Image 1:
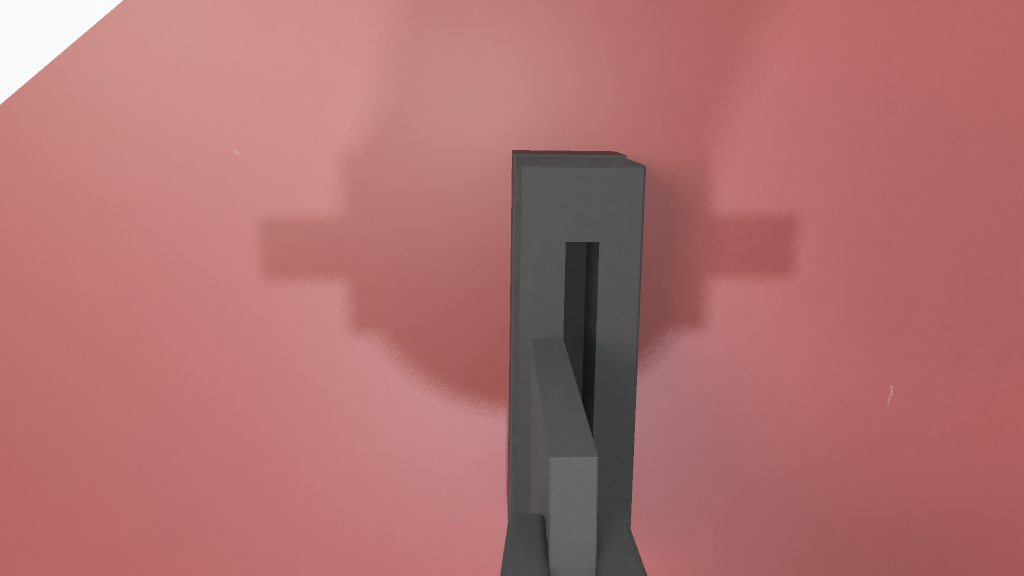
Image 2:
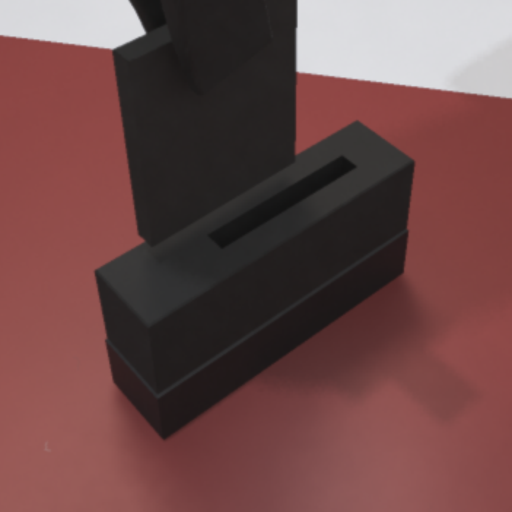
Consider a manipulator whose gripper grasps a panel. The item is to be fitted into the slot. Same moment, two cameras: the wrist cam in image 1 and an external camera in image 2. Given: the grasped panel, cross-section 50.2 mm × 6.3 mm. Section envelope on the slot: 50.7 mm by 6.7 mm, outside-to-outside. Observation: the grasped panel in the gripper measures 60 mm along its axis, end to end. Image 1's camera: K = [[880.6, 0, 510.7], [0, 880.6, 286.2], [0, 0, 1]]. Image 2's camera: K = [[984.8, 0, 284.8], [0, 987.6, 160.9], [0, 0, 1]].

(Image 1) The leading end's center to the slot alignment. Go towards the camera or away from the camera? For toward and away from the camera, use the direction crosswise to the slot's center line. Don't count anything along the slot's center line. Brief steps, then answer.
Image 1: leading end at x=546, y=459, slot at x=579, y=363
Image 2: leading end at x=219, y=197, slot at x=285, y=199
Let g be the gap along the axis, d the offset away from image 1's camera, and s the offset to the right in image 1
s ≈ -10.7 mm
In image 1 it looks 16.2 mm out along the axis: 0.3 g + 0.95 d + 0.09 s = 16.2
In image 2 it looks 0.6 mm out along the axis: 0.71 g - 0.57 d - 0.41 s = 0.6
Solving: g = 7.3 mm, d = 15.8 mm
Final answer: Towards
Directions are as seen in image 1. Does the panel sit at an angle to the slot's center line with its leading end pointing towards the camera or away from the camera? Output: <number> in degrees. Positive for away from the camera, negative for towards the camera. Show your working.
If it were straight, the panel would be seen about 23° from end-on
It's seen about 23° from end-on
Its tail end leans 23 - 23 = 0°
Final answer: 0
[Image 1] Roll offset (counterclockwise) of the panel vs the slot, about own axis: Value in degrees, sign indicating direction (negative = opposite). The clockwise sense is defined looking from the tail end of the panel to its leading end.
1
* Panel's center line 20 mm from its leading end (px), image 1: x=552, y=502
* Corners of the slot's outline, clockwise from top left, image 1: x=565, y=241, x=599, y=242, x=591, y=479, x=559, y=479
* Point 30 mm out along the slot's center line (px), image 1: x=595, y=413
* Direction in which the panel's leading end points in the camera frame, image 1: [-0.02, -0.20, 0.98]
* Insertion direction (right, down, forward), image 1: [-0.02, -0.20, 0.98]
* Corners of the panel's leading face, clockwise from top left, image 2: x=138, y=234, x=280, y=151, x=295, y=162, x=152, y=248
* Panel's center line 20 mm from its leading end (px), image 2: x=216, y=142
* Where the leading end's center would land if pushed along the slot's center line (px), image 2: x=220, y=215
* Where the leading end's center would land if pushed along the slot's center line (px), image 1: x=544, y=445
